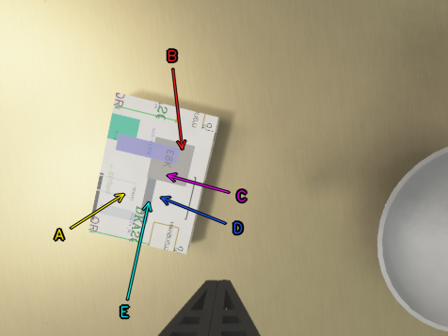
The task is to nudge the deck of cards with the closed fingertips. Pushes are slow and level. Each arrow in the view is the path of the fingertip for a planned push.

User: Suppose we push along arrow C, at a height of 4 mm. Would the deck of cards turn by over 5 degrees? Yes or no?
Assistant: No

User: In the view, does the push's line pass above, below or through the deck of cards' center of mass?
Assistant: Through it

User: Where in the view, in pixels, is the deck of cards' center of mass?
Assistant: (156, 173)

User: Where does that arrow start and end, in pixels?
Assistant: From (228, 192) to (168, 175)
